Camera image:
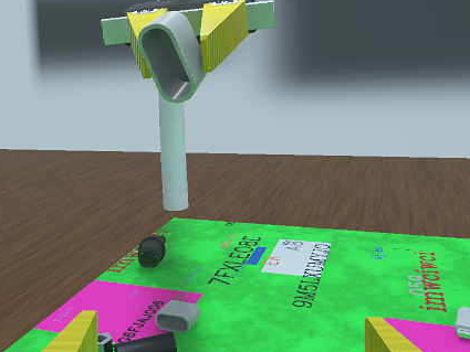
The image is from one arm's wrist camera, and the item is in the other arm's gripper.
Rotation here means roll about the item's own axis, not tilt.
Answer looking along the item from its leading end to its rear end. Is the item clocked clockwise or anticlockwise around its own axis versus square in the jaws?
anticlockwise
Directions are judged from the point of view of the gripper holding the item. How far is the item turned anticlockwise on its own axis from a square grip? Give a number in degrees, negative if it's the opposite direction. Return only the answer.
-17.5
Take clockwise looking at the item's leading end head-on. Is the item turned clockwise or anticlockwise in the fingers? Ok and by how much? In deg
17.5° anticlockwise
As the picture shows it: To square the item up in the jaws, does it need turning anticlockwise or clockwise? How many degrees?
17.5° clockwise
